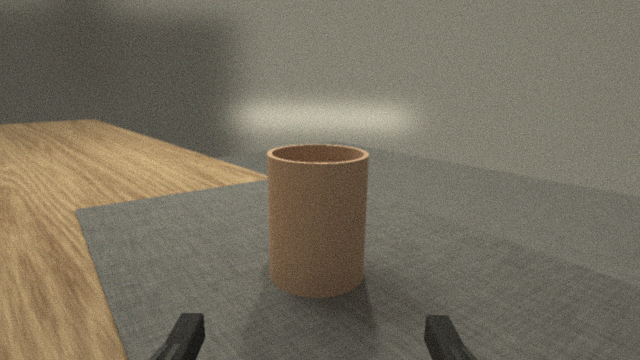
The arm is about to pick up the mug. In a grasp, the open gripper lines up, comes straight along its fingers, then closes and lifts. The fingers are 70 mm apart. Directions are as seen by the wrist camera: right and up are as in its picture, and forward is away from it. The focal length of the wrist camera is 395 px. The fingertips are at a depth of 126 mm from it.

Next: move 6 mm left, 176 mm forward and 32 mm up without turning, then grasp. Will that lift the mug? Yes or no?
No

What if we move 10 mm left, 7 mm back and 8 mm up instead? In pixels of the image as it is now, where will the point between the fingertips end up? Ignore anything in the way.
(281, 309)
